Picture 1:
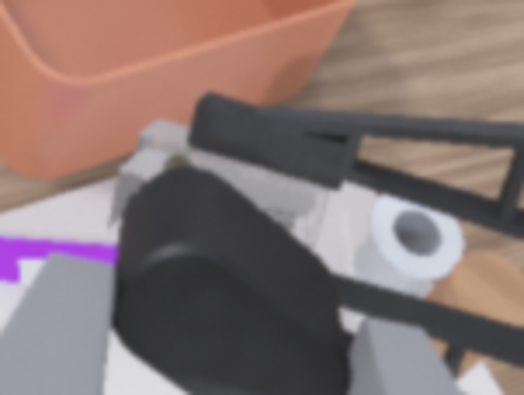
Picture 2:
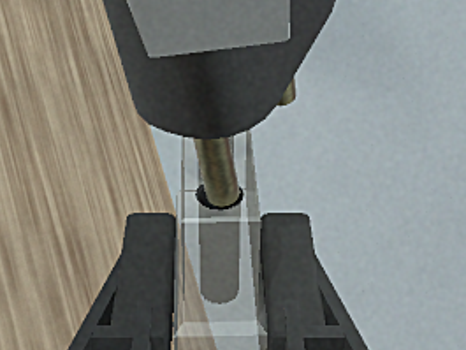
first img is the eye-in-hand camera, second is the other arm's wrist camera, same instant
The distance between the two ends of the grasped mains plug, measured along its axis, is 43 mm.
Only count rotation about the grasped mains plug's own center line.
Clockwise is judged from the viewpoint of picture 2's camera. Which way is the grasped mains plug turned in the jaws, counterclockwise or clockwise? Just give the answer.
clockwise
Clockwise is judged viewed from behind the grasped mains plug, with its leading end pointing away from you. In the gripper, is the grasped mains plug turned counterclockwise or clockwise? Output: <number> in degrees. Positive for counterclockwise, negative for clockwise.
-28
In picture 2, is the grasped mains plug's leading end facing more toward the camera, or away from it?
away
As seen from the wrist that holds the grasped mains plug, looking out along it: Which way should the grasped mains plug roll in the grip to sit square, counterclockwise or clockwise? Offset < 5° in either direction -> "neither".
counterclockwise
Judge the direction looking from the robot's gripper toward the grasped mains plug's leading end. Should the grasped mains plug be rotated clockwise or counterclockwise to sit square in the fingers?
counterclockwise
